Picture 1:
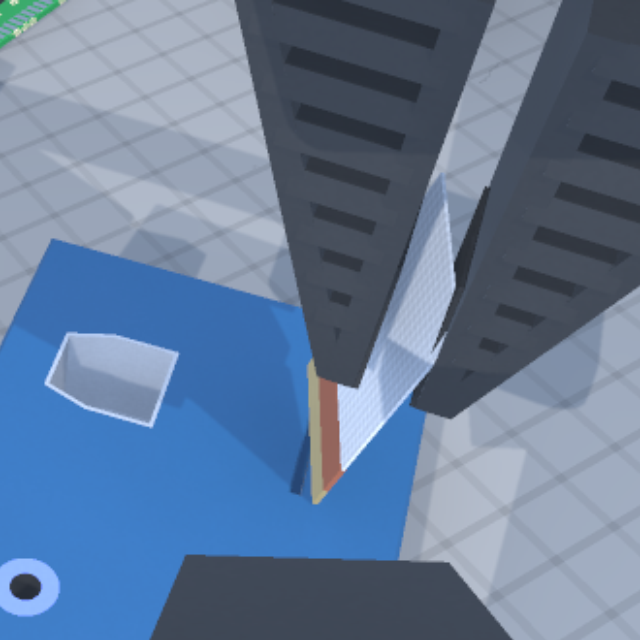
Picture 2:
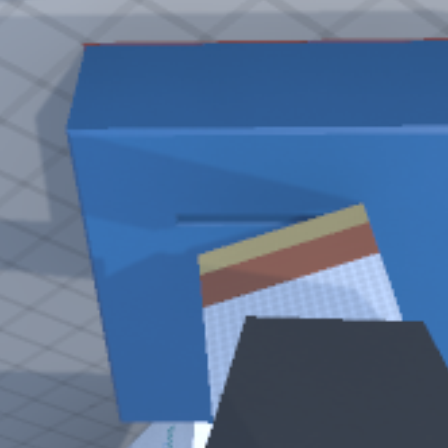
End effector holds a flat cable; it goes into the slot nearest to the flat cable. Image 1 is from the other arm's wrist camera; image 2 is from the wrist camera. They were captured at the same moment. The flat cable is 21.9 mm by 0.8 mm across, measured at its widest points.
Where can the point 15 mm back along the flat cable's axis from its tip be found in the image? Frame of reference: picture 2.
(297, 310)

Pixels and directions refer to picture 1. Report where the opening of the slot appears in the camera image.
(311, 431)

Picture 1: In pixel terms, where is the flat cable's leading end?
(312, 432)

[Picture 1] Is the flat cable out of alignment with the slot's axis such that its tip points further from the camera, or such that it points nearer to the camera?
further

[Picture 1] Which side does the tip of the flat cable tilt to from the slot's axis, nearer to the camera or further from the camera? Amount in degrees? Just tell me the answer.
further, 6°

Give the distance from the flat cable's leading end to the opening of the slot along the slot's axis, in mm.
2.0 mm

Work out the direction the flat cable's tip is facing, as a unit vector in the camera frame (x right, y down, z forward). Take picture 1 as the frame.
[-0.26, 0.44, 0.86]

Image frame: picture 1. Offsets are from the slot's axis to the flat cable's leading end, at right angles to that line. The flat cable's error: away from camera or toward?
Toward the camera.

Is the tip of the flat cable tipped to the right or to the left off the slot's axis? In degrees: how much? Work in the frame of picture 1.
left, 11°

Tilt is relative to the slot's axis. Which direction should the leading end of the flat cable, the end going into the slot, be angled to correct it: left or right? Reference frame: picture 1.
right

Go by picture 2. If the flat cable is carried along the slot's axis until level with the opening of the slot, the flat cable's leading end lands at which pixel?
(280, 220)

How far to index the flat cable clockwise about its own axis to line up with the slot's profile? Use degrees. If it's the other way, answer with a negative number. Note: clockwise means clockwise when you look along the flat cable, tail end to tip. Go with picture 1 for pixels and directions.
+16

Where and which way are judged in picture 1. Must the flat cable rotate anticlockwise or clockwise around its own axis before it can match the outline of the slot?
clockwise

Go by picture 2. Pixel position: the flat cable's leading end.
(280, 231)

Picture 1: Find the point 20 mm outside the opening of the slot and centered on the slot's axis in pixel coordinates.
(344, 333)

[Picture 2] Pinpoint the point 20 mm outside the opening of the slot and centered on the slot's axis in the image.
(263, 349)

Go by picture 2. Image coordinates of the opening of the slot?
(265, 220)

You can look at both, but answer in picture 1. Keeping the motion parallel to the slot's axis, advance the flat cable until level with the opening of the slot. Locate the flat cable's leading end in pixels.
(309, 441)

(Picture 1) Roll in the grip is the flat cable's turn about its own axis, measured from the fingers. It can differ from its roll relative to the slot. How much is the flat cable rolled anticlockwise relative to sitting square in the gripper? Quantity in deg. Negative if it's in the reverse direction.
+18

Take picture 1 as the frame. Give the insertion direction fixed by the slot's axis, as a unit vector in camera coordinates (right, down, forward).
[-0.12, 0.60, 0.79]

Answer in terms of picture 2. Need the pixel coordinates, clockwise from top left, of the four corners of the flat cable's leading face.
(199, 254), (361, 203), (363, 208), (201, 259)

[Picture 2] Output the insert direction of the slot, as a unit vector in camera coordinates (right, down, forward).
[0.03, -0.62, 0.78]
